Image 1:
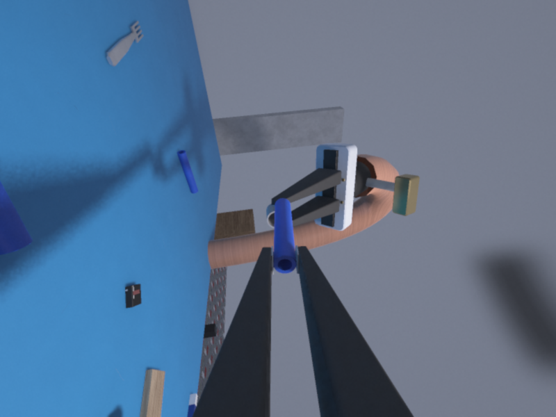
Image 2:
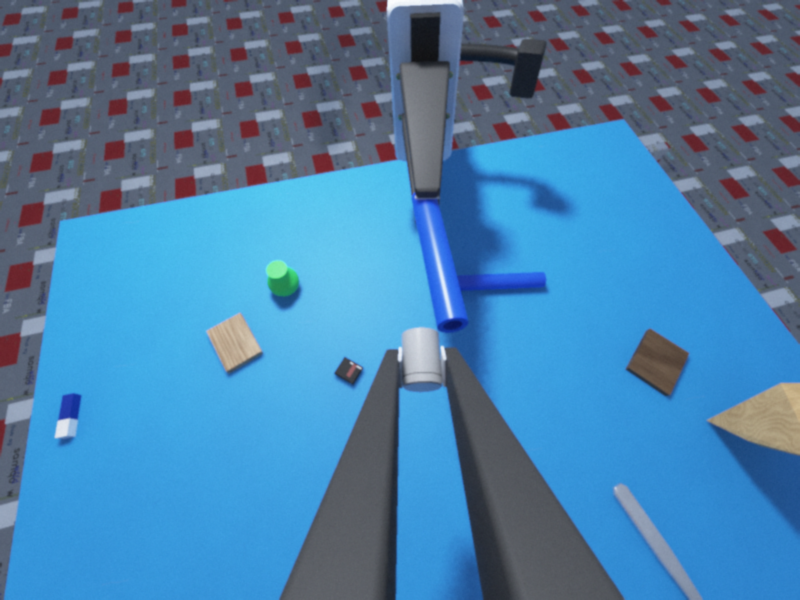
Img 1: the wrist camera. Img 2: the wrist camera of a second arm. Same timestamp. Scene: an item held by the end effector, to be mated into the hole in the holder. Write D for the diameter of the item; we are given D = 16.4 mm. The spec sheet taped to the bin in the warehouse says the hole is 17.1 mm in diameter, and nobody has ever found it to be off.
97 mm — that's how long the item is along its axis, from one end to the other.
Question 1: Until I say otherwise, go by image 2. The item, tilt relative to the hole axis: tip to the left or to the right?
right
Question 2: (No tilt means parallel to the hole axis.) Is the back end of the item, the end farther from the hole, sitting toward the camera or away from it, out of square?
Away from it
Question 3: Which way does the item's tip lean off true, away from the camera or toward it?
Toward
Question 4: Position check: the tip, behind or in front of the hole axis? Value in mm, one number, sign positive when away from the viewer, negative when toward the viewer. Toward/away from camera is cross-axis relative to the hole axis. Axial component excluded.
-6.0
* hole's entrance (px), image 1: (276, 219)
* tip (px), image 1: (282, 205)
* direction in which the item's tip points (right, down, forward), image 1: [0.00, -0.44, 0.90]
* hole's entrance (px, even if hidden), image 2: (420, 335)
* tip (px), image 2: (452, 325)
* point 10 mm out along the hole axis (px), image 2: (419, 318)
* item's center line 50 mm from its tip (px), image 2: (436, 251)
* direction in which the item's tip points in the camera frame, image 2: [0.12, 0.84, -0.54]
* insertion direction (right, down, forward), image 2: [0.02, 0.88, -0.47]
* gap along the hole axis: 1.9 mm
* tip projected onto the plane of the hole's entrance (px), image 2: (453, 328)
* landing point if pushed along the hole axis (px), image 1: (282, 204)
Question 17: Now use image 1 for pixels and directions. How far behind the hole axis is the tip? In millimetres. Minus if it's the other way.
-15.3
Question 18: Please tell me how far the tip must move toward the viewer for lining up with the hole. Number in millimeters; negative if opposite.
-15.3
